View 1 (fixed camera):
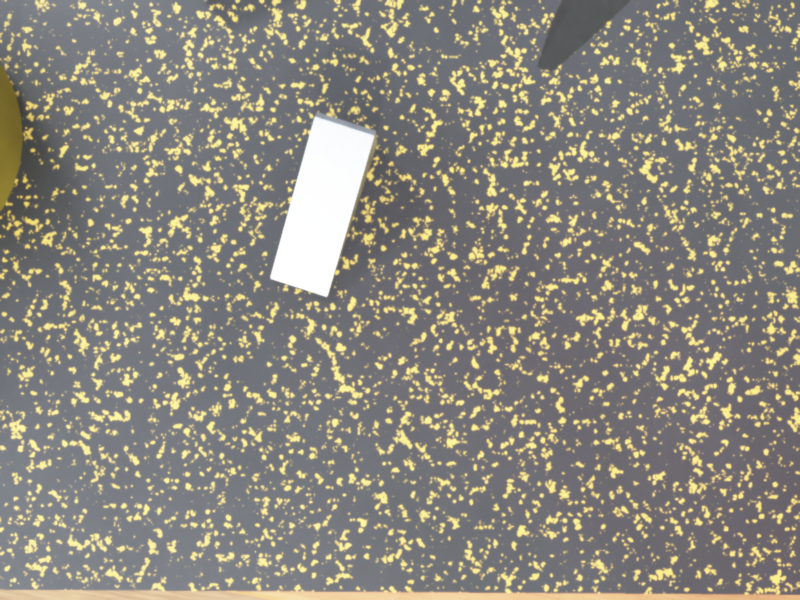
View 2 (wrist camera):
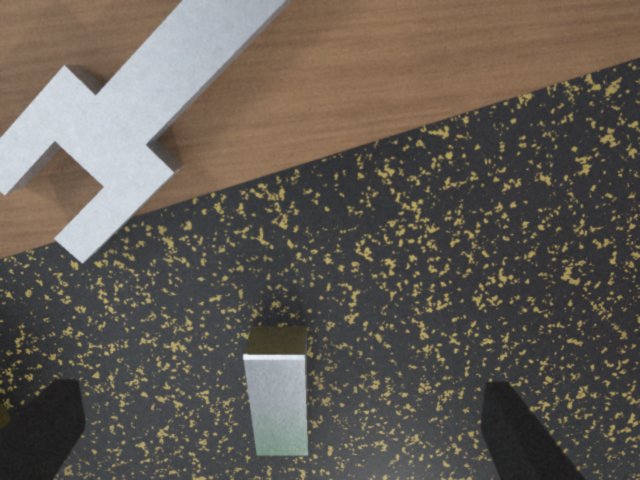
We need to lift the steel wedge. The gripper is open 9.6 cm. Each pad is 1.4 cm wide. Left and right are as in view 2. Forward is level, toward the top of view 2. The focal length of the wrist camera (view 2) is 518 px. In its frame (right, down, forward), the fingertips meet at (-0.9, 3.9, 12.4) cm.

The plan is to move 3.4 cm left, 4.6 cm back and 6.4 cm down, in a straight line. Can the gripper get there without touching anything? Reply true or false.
true

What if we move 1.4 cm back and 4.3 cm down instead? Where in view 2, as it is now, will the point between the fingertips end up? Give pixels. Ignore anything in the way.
(293, 357)

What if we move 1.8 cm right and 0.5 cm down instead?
(355, 390)
